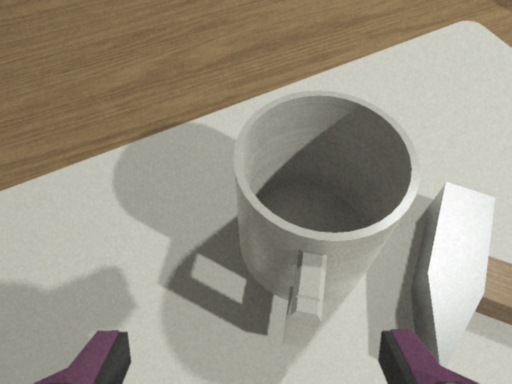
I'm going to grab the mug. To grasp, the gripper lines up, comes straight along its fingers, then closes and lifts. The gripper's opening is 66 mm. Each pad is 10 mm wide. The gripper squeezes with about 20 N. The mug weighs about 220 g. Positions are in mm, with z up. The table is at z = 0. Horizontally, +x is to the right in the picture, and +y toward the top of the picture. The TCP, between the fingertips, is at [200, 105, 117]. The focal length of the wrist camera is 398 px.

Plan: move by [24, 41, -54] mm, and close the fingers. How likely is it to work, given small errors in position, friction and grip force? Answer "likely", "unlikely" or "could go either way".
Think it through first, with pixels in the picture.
Open fingertips: [234, 271] and [385, 271]
Their height above the table: 62 mm
Way in: clear.
The fingers overlap it by 23 mm from their tips.
Width at the pads: 14 mm
Once gripped, the pads press on it head-on.
Weight: about 220 g
Center of mass: [311, 220]
The pads can hold that.
Answer: likely

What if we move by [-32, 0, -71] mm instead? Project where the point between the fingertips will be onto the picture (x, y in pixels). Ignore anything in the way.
[179, 379]

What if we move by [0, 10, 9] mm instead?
[255, 299]

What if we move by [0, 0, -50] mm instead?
[254, 372]

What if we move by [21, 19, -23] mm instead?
[317, 301]

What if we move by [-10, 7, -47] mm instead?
[227, 350]

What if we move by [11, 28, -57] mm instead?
[280, 303]
